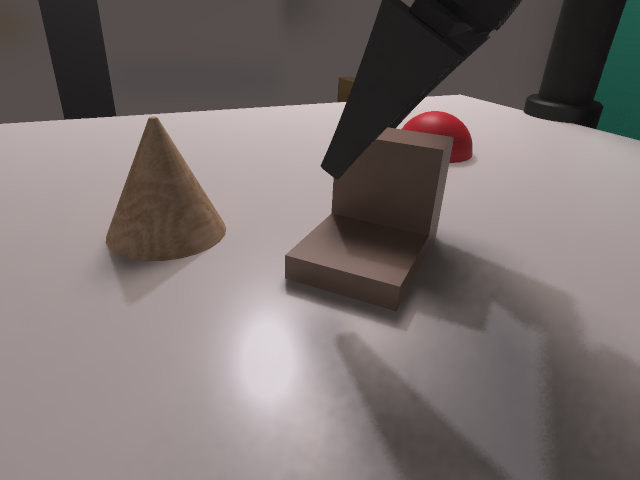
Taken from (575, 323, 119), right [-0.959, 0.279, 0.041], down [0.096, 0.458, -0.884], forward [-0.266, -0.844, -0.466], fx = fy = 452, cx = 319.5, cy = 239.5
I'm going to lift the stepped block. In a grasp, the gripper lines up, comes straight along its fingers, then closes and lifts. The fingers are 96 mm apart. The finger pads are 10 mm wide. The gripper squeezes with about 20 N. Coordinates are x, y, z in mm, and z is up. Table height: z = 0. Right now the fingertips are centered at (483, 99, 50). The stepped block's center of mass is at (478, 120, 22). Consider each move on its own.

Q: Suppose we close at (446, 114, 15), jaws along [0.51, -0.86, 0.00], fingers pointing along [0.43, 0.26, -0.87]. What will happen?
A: A finger catches its edge, and pushes it aside.

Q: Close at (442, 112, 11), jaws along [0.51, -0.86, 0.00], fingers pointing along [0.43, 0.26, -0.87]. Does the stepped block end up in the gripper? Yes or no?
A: No

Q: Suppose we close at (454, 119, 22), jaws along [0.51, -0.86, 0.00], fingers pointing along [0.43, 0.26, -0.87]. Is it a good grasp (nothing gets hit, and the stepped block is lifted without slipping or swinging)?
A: No.

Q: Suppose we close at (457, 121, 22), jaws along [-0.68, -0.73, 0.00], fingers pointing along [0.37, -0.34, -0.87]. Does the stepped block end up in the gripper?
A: Yes
